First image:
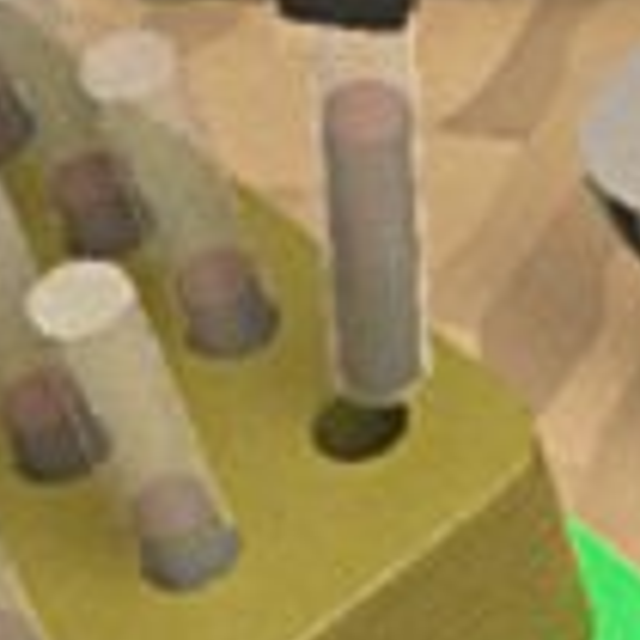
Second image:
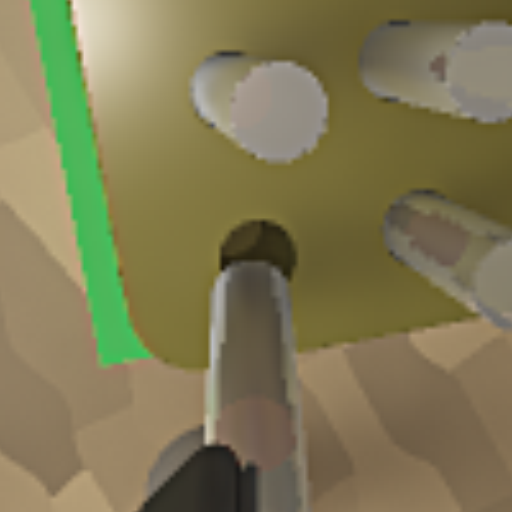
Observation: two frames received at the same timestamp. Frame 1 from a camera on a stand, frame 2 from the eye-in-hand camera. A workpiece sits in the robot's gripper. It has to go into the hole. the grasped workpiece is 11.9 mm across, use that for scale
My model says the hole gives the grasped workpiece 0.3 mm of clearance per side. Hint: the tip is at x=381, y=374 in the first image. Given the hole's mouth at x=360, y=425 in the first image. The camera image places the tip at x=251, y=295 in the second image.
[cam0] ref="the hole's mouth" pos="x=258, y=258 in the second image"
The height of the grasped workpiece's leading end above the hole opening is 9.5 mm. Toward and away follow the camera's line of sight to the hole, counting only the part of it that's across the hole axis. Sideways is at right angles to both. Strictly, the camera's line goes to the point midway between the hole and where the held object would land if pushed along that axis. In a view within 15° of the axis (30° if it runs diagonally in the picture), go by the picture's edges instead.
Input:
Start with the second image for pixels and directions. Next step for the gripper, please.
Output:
Swing the workpiece's tail end 7° right and 8° up in the image, pivoting on its tip. Shift the workpiece 2.3 mm right and 4.1 mm up in the image. Then slide it straight in.
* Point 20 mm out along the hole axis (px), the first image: x=324, y=328
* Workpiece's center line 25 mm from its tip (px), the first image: x=373, y=251
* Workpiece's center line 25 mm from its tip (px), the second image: x=252, y=354
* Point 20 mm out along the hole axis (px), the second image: x=276, y=280
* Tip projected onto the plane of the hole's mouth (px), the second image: x=243, y=284
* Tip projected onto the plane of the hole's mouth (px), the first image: x=397, y=419

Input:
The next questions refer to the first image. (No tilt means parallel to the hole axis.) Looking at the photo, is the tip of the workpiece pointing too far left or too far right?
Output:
It's pointing too far left.

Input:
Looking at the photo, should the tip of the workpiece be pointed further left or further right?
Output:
It should be pointed further right.
